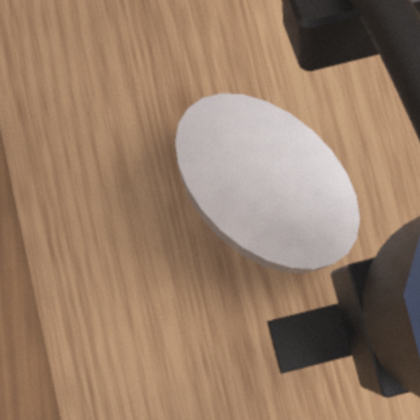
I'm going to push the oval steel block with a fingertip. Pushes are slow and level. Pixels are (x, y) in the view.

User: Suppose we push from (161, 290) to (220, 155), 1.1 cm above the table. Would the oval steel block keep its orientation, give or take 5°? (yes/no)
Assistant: no
